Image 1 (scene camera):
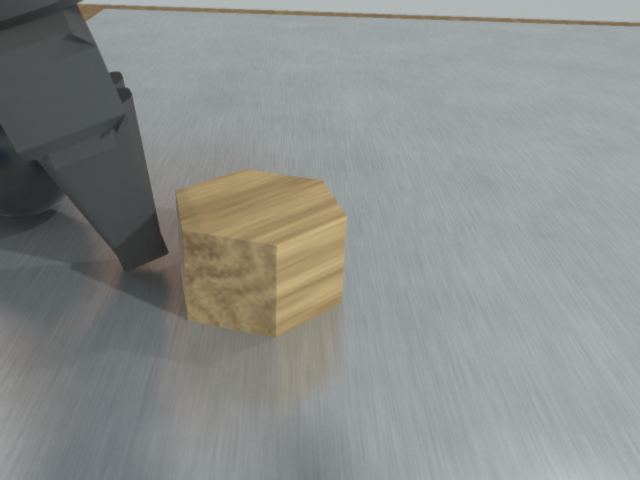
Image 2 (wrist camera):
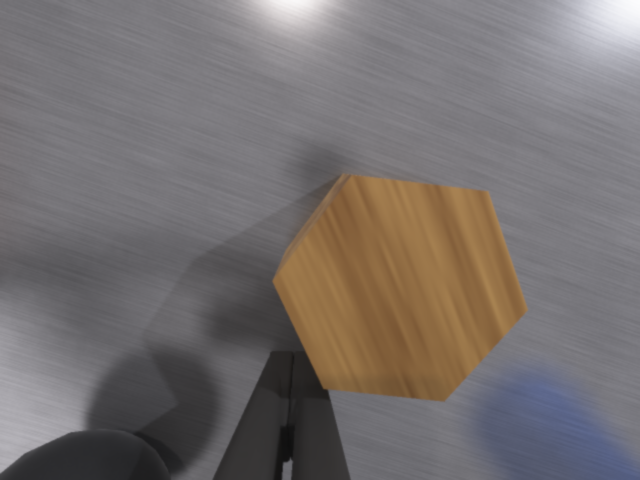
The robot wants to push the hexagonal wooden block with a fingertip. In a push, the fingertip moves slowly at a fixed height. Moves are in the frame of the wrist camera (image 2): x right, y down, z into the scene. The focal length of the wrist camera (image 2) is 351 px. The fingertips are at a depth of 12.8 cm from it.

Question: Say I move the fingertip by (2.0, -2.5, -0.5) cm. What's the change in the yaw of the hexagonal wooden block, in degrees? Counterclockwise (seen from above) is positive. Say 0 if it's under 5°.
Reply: 0
